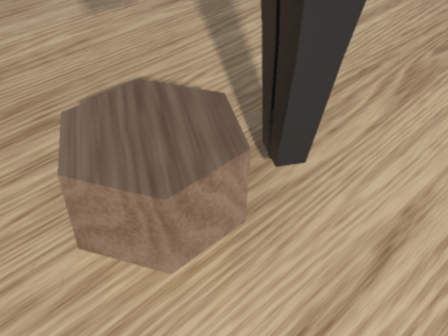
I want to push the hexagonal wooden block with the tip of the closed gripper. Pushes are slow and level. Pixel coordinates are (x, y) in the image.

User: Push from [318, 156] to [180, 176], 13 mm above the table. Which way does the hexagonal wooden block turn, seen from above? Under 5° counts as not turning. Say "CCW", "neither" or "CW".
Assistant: neither

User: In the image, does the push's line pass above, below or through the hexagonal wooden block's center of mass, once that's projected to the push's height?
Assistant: Through it

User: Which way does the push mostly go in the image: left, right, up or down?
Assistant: left
